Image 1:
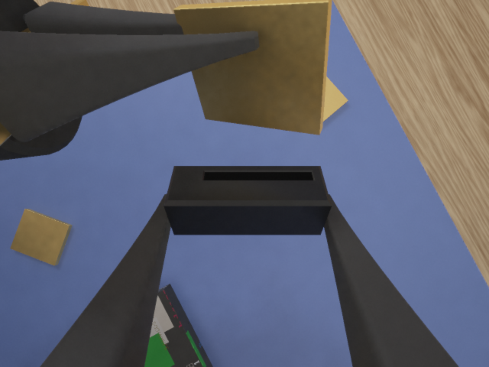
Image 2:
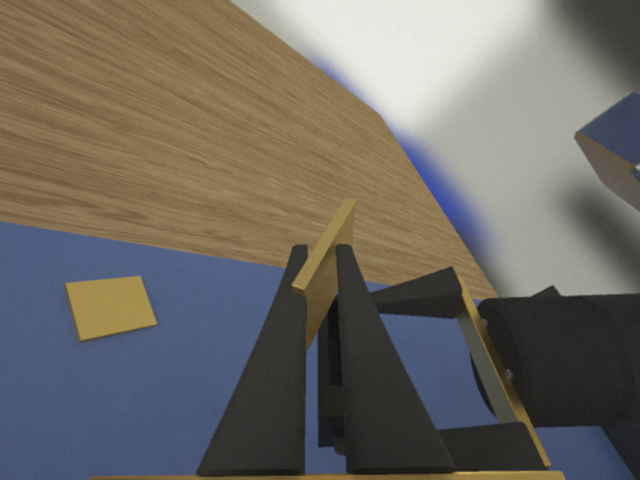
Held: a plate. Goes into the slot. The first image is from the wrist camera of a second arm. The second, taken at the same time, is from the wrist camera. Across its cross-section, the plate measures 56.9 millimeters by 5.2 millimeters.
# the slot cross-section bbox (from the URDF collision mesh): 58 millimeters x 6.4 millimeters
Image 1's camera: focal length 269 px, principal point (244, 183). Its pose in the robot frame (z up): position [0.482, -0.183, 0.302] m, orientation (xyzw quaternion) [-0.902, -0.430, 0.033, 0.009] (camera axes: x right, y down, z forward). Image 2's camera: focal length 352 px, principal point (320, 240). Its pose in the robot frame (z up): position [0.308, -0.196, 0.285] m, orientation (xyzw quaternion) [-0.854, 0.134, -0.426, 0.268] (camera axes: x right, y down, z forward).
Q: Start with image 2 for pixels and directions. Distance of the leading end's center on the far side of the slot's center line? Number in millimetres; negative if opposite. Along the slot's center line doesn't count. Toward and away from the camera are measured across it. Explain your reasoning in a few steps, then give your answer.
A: Image 2: leading end at (326, 302), slot at (334, 337)
Image 1: leading end at (259, 123), slot at (258, 175)
Let g be the gap along the axis, d the offset away from image 2's camera, and s the offset to the right in image 2
s ≈ -5.1 mm
In image 2 it looks 17.0 mm out along the axis: 0.61 g + 0.79 d + 0.02 s = 17.0
In image 1 it looks -0.7 mm across the axis (right is positive): 1.0 d = -0.7
Solving: g = 28.9 mm, d = -0.7 mm
Answer: -0.7

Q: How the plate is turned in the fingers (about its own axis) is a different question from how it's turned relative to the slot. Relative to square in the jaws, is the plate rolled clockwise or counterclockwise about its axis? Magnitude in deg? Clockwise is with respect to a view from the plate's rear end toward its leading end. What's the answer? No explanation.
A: 24° clockwise

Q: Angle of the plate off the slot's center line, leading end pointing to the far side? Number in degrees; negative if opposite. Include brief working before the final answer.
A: If it were straight, the plate would be seen about 43° from end-on
It's seen about 34° from end-on
Its rear end leans 43 - 34 = 9° to the near side, so its leading end points to the far side
Answer: 9

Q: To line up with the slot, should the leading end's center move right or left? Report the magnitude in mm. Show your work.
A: Leading end at (326, 302), slot at (334, 337)
Gap along the axis ≈ 29.1 mm
Pushed straight in, it lands at (325, 337)
Its miss has a component of 8.9 px left
Scale that way ≈ 1.75 px/mm
Offset = 8.9 / 1.75 = 5.1 mm
Answer: 5.1 mm right

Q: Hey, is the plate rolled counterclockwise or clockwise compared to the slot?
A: clockwise

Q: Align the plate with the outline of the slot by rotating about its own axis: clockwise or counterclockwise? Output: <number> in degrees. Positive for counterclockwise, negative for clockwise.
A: 24

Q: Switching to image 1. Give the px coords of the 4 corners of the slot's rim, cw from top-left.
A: (204, 171), (311, 171), (313, 179), (203, 179)

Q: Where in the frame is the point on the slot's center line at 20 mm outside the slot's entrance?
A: (259, 145)

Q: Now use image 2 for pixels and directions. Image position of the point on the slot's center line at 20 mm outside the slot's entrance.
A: (335, 313)

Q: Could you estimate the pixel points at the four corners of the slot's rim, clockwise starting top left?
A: (327, 299), (337, 299), (342, 384), (330, 384)

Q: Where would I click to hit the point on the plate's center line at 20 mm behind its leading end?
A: (326, 278)

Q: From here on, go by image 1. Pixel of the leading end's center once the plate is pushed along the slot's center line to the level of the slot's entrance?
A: (257, 168)

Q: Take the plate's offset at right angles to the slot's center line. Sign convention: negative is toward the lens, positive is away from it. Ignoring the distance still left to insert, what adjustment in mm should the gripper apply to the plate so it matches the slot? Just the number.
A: -5.1

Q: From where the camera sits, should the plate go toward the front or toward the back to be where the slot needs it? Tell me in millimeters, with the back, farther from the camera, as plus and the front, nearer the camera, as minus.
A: -5.1 mm
